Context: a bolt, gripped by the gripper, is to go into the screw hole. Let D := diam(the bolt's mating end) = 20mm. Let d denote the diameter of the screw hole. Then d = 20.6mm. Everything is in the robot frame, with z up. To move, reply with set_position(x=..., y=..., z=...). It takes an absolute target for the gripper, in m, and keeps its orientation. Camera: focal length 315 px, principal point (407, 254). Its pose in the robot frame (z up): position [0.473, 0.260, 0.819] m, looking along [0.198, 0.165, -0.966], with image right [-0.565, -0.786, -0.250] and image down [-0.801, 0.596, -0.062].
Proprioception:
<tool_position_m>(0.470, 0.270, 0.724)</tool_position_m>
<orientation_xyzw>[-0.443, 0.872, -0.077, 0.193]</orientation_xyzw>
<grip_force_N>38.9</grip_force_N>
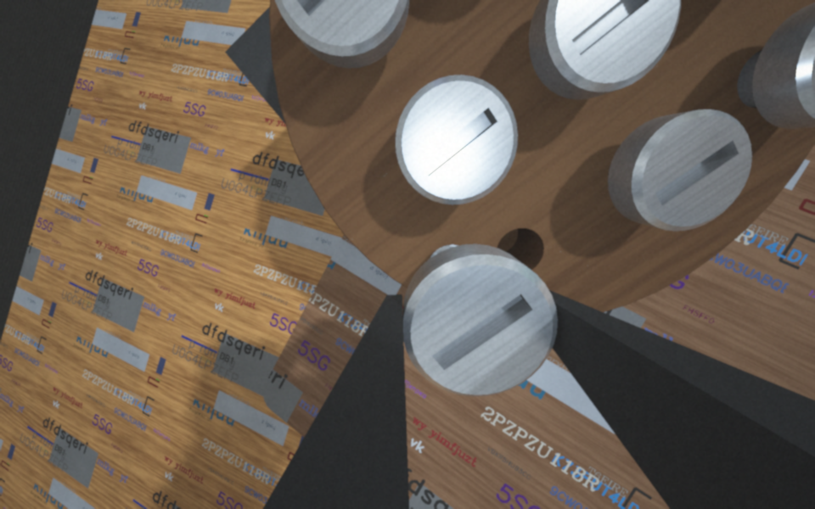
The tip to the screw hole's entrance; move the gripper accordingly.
set_position(x=0.458, y=0.243, z=0.715)
